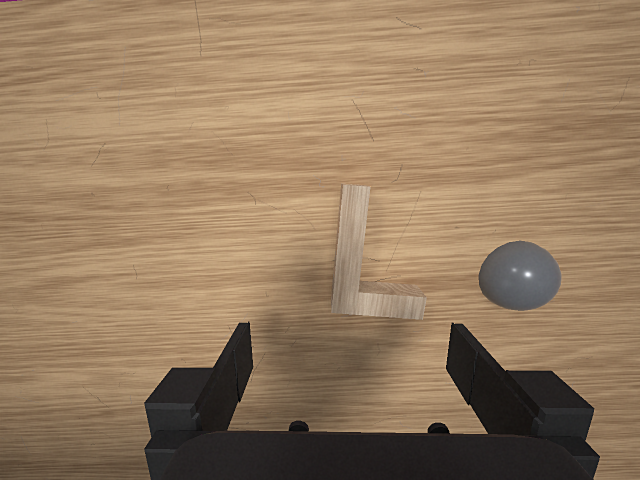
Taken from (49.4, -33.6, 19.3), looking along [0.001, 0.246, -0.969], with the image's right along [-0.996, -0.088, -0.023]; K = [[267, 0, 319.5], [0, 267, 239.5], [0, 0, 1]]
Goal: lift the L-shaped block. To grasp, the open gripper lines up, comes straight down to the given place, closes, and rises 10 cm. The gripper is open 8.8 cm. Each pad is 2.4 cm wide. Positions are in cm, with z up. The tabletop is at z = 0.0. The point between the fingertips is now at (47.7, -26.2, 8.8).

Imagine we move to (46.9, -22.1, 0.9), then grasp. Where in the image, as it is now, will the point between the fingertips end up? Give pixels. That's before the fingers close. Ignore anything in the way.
(344, 328)

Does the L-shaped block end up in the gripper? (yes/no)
no
